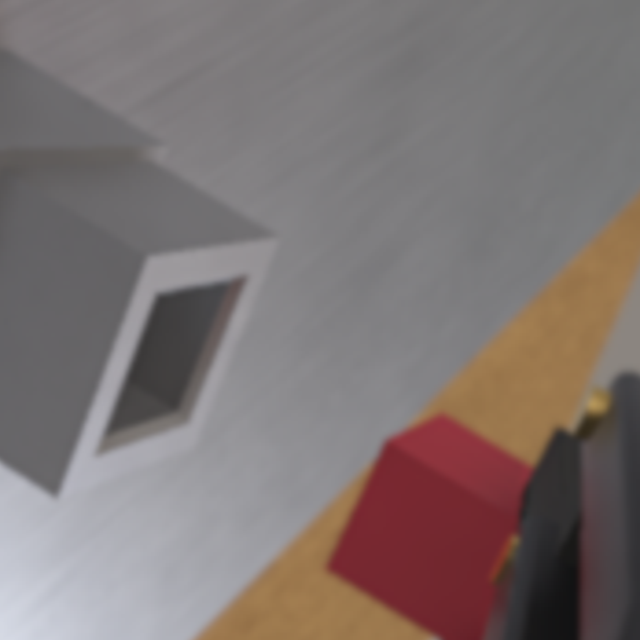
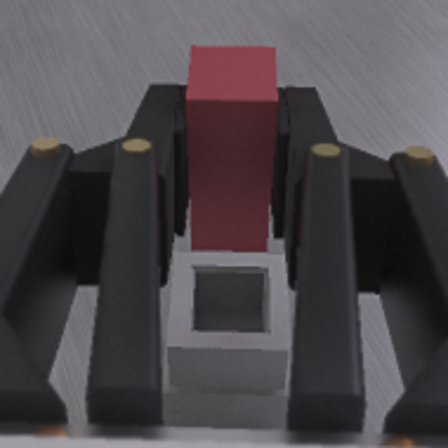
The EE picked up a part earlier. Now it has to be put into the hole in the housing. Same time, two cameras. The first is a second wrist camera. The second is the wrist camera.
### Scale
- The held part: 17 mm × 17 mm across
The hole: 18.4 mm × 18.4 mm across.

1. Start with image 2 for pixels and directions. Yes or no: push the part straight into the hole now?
Yes. It's lined up and straight, so slide it straight in.
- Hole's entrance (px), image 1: (173, 363)
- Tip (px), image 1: (384, 488)
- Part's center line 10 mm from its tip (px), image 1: (458, 533)
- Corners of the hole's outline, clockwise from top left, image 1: (158, 300), (240, 284), (186, 417), (103, 446)
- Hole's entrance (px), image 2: (229, 298)
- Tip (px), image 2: (229, 223)
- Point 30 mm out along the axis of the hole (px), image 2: (231, 220)
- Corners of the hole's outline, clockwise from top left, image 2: (194, 268), (264, 270), (265, 329), (191, 327)
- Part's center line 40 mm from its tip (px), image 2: (232, 88)
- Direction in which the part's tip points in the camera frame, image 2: [0.01, 0.71, 0.70]
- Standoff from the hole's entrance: 28.6 mm
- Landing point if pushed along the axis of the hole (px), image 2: (227, 297)
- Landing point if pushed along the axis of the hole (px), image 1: (176, 360)
